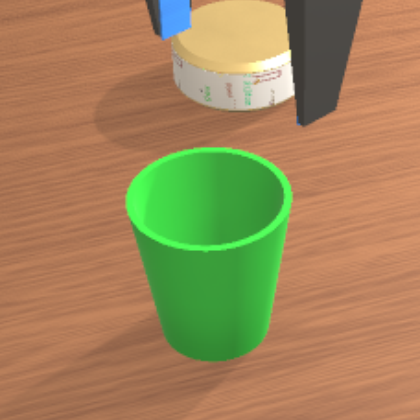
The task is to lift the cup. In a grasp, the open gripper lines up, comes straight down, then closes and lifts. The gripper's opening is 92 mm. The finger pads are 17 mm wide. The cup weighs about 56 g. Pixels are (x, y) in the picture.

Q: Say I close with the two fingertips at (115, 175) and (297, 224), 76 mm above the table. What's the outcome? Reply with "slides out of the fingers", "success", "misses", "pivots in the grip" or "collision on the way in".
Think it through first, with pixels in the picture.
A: Way in: clear.
The fingers overlap it by 4 mm from their tips.
Width at the pads: 74 mm
Once gripped, the pads press on it head-on.
Weight: about 56 g
Center of mass: (212, 266), 4 mm horizontally from the middle of where it's gripped
The pads can hold that.
Answer: success
